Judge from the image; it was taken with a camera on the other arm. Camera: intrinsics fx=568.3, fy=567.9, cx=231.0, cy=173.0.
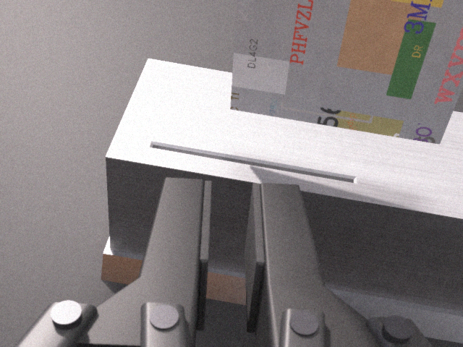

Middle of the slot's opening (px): [253, 162]
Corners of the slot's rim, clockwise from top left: [156, 143], [350, 177], [350, 180], [155, 146]
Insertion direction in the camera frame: [-0.12, 0.71, 0.69]
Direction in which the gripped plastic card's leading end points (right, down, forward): [-0.05, 0.72, 0.69]
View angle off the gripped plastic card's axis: 53 deg
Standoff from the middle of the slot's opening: 12.3 mm
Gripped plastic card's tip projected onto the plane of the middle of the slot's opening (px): [321, 160]
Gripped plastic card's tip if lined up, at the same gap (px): [260, 126]
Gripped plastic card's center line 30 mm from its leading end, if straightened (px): [365, 21]
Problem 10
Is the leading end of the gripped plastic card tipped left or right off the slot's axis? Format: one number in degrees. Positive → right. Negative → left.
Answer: 4
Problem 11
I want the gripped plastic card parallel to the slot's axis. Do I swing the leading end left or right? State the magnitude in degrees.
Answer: Left, 4 deg
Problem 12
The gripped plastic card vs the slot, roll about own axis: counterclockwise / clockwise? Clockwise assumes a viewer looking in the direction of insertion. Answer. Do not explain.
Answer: Clockwise
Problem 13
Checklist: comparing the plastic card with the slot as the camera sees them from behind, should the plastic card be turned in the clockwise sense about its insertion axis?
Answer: No
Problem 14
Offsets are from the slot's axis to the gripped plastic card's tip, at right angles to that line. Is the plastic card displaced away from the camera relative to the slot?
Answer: Yes
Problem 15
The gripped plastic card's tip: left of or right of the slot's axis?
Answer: Right
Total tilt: 4 deg
